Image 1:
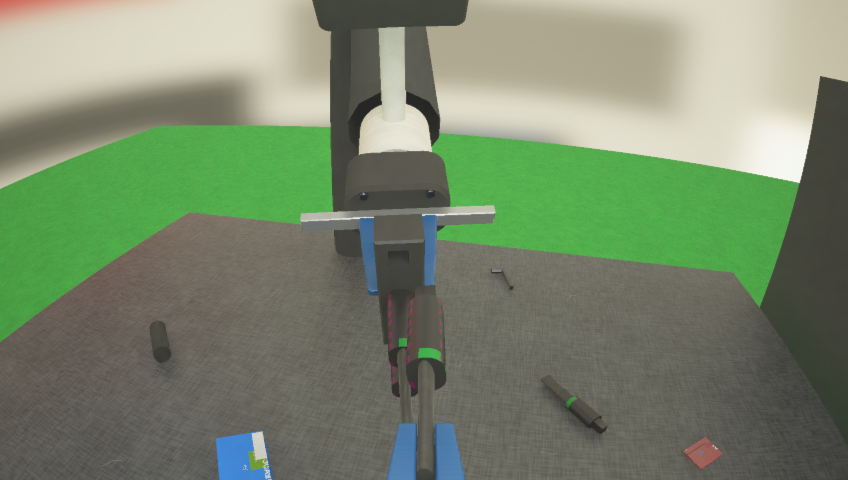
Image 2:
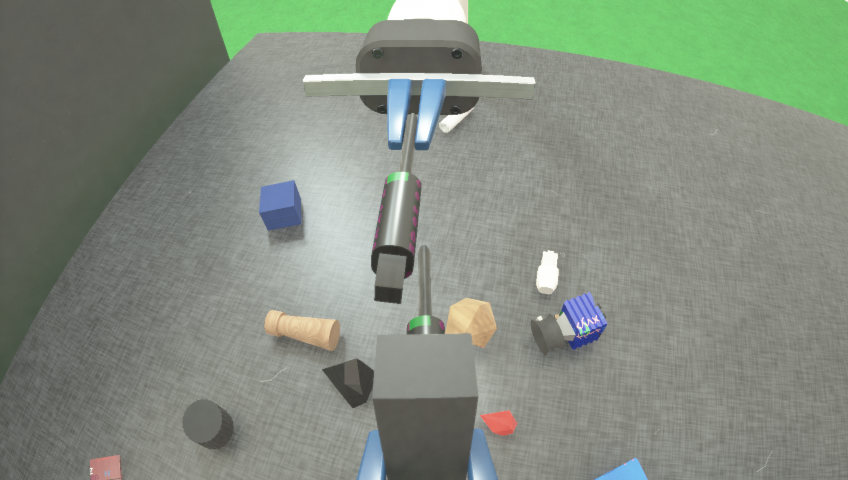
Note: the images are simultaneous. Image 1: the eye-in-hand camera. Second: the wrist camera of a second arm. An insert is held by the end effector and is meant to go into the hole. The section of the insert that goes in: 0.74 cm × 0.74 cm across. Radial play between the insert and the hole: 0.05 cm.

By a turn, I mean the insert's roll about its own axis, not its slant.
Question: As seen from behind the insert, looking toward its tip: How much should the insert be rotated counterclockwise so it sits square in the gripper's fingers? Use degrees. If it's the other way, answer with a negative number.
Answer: -7
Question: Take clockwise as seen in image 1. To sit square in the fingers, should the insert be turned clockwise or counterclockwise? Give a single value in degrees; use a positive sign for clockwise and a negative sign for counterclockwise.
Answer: 7
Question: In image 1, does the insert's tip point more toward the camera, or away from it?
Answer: Away
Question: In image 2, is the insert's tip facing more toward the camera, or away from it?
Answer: Toward
